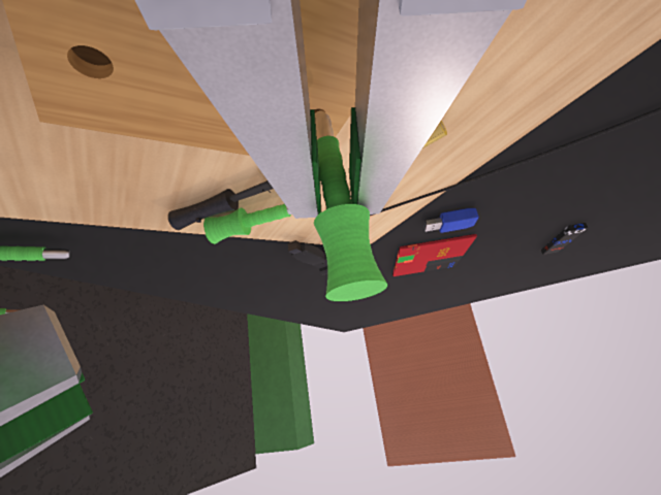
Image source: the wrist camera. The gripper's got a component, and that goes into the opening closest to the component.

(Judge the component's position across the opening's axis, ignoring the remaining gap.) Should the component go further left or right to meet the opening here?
left

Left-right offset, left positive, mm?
-0.9 mm

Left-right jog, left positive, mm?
0.9 mm

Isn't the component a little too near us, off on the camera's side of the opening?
Yes

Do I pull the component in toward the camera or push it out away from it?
Push it out away from the camera, 7.3 mm.

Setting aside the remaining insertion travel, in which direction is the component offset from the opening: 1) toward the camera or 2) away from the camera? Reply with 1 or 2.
1
